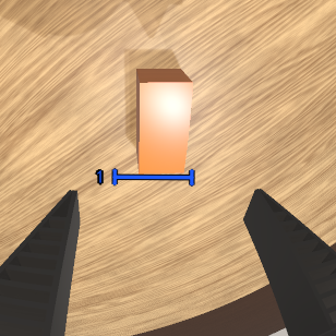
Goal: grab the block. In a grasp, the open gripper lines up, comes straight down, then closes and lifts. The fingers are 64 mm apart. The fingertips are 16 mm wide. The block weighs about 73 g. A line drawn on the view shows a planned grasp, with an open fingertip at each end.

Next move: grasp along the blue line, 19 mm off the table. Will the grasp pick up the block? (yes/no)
no
